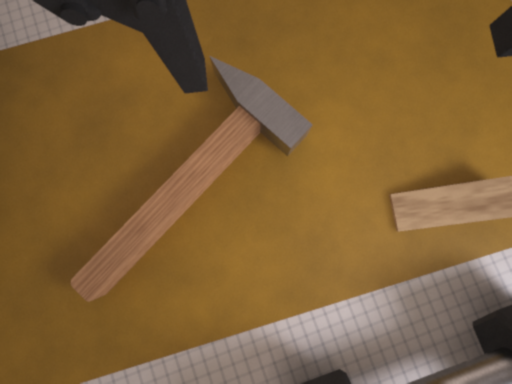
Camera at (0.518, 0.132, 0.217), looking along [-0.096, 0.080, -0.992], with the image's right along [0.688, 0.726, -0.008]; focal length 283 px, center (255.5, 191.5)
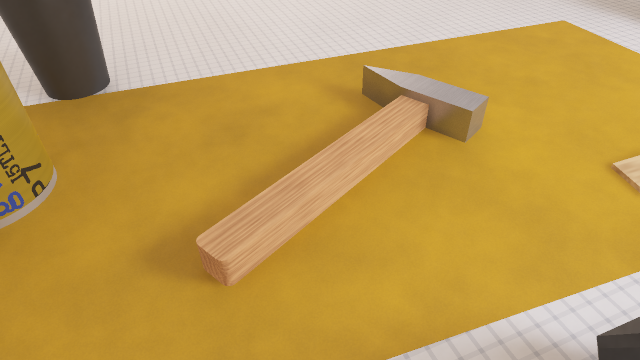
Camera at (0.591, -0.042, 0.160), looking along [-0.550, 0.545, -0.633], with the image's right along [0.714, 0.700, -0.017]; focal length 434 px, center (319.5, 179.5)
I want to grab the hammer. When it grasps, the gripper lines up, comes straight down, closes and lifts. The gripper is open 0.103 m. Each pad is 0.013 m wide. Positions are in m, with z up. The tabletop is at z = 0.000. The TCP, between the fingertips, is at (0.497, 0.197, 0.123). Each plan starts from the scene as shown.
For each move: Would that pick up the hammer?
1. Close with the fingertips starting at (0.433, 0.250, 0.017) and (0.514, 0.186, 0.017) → No.
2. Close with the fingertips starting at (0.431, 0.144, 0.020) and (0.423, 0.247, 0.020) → Yes.
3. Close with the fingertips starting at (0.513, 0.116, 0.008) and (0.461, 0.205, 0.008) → No.
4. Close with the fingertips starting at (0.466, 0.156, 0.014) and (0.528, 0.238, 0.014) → No.
